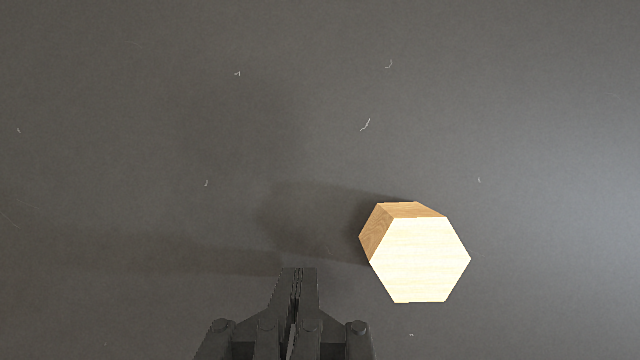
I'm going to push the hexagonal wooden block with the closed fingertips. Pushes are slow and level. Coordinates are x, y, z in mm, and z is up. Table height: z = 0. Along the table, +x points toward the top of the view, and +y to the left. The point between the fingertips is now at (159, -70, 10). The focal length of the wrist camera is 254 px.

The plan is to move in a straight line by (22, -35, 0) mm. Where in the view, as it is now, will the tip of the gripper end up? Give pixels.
(377, 232)

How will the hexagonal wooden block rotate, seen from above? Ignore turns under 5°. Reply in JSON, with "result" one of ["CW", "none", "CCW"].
{"result": "CW"}
